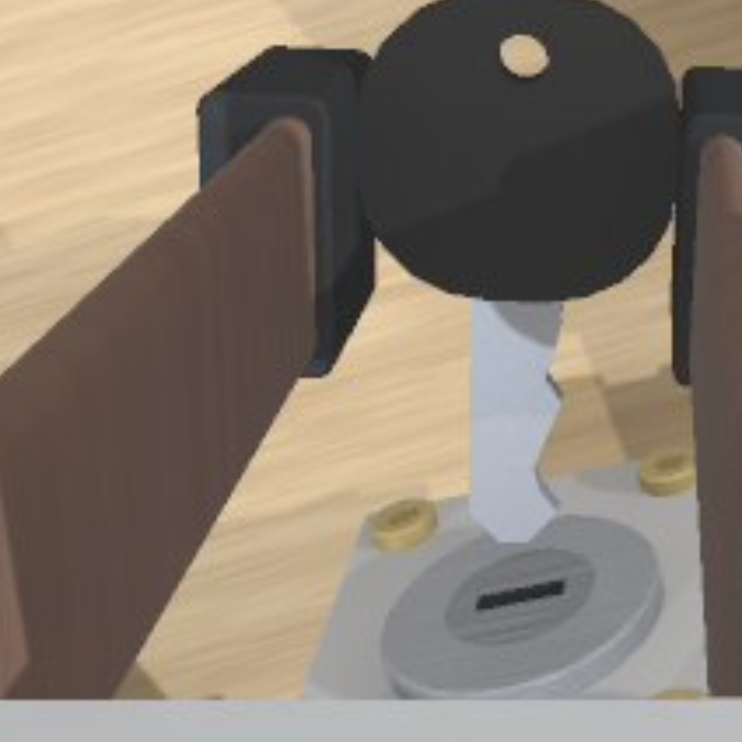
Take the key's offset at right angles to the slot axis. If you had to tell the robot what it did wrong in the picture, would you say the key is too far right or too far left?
I'd say it's too far right.
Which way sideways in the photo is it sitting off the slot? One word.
right
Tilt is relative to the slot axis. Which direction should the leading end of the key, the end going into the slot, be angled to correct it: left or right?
right
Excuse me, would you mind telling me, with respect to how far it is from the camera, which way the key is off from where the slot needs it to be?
Too near the camera
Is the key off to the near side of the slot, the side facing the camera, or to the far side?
near
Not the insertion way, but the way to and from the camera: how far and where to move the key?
1 mm farther from the camera
